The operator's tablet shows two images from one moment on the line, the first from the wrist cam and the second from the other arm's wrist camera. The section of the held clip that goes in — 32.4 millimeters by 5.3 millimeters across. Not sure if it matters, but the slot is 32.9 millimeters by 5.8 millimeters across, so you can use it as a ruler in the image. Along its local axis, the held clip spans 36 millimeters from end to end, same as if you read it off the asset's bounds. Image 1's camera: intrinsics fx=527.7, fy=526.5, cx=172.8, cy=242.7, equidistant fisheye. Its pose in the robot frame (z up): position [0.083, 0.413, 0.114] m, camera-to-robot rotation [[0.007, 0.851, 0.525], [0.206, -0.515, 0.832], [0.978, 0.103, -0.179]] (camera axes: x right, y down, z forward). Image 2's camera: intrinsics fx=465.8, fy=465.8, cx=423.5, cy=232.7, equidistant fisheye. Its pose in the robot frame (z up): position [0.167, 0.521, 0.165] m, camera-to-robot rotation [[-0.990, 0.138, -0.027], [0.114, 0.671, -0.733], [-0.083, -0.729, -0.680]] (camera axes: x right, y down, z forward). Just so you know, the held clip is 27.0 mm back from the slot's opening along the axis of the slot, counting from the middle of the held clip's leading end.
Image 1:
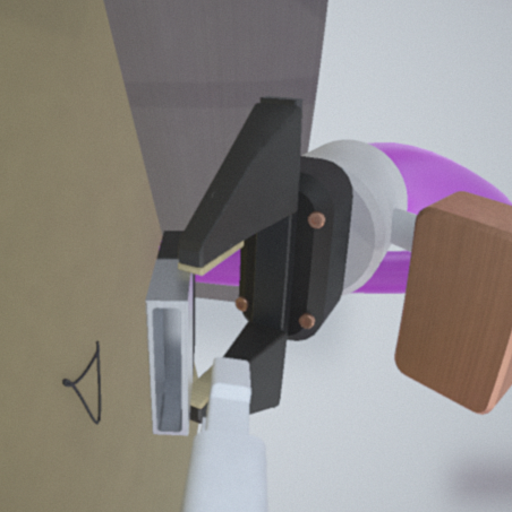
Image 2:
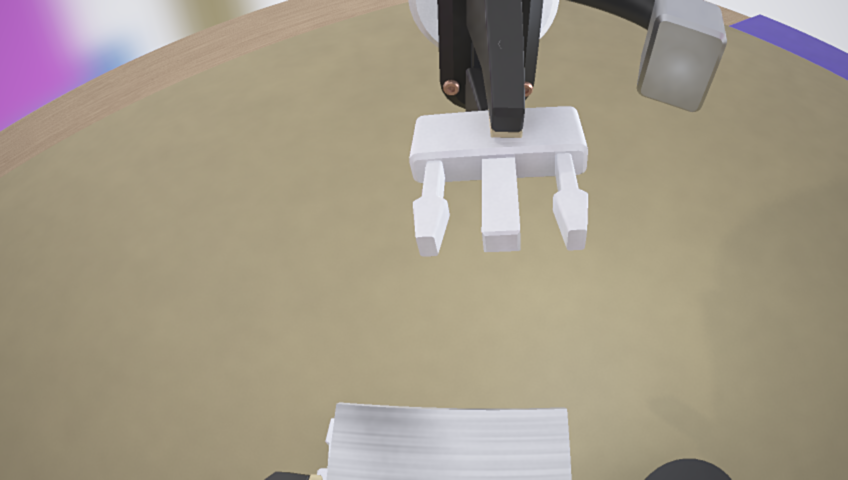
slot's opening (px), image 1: [168, 375]
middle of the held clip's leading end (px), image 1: [216, 432]
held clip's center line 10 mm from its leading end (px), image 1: [213, 475]
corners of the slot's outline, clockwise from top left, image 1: [151, 307], [181, 308], [182, 432], [157, 431]
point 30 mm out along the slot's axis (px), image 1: [153, 476]
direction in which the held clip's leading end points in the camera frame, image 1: [0.12, -0.33, 0.94]
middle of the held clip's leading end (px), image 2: [501, 243]
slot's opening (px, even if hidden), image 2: [451, 415]
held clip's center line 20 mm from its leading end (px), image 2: [499, 168]
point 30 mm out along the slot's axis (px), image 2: [455, 263]
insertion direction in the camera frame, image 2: [-0.05, 0.77, -0.63]
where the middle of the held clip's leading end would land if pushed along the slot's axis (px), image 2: [508, 394]
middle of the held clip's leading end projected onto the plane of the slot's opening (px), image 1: [217, 345]
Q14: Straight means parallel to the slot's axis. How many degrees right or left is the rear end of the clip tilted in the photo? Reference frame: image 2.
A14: 2° right.
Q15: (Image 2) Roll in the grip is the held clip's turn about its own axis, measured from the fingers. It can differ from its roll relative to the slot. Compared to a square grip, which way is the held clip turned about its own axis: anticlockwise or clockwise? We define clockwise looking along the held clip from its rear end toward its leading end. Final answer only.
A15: clockwise
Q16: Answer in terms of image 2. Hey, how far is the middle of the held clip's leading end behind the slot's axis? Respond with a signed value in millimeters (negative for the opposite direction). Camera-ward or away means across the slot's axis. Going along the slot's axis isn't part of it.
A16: -9.8
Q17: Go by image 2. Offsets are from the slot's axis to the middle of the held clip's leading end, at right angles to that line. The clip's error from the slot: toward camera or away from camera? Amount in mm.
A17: Toward camera, 9.8 mm.
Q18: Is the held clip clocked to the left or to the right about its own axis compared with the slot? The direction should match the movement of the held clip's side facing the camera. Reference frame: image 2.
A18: left
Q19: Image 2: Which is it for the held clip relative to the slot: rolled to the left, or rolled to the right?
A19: left
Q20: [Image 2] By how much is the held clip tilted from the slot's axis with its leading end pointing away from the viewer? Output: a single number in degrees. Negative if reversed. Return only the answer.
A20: -3
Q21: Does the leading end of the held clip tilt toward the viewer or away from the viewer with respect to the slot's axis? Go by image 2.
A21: toward
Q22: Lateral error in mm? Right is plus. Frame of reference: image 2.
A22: 8.5 mm
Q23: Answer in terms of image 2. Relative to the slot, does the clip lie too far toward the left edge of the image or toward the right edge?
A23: It lies too far toward the right edge.
